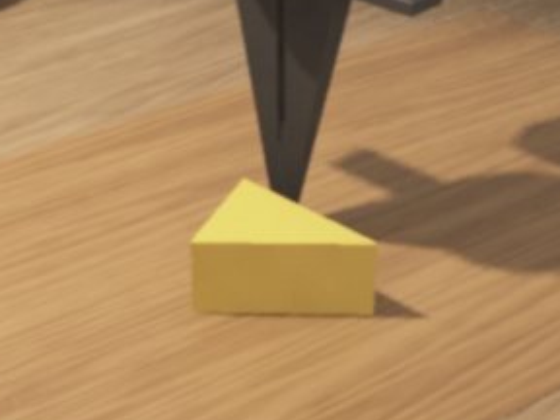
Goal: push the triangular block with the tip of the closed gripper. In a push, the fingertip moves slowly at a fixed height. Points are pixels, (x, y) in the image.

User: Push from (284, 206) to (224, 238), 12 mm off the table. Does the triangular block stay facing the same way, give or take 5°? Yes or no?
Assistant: No
